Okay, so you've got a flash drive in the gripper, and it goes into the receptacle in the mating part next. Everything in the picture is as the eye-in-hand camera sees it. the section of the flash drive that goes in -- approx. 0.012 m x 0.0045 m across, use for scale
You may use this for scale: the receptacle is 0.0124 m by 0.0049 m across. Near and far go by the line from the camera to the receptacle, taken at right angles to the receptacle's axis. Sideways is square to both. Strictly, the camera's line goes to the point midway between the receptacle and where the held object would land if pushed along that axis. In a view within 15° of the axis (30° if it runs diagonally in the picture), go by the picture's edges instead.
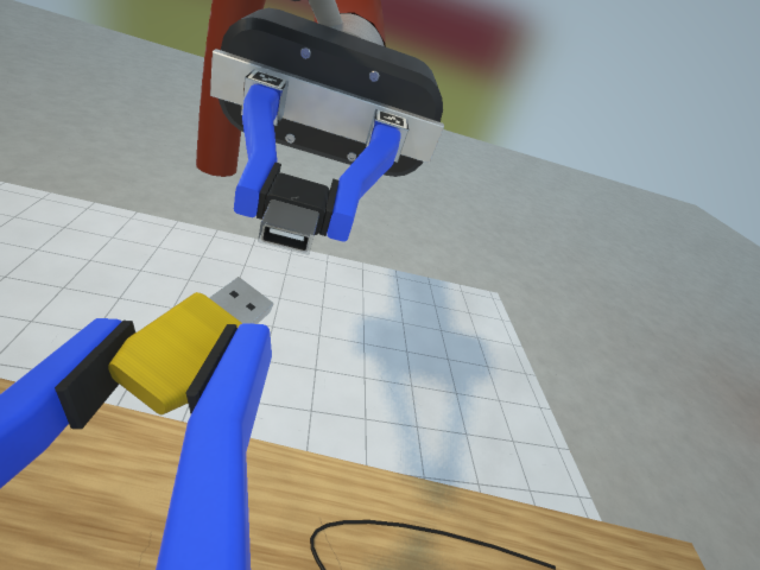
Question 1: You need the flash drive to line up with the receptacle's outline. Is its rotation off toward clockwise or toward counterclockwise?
It's off toward clockwise.
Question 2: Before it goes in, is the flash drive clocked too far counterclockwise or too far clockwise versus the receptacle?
clockwise
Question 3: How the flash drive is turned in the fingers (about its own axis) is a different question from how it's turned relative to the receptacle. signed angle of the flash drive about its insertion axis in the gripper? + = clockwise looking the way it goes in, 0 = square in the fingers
+26°
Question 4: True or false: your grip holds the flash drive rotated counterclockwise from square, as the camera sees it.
False
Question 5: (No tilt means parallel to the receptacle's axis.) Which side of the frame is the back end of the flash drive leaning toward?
Left
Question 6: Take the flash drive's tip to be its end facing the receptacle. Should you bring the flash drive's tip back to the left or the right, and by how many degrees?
The left, 24°
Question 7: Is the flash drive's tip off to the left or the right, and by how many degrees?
The right, 24°
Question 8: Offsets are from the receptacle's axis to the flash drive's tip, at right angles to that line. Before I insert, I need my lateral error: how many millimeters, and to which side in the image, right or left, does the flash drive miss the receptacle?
2.8 mm, left
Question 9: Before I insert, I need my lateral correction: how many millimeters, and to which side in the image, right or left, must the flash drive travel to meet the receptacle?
2.8 mm, right
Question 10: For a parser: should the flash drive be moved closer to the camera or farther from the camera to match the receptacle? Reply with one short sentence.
It should be moved closer to the camera.
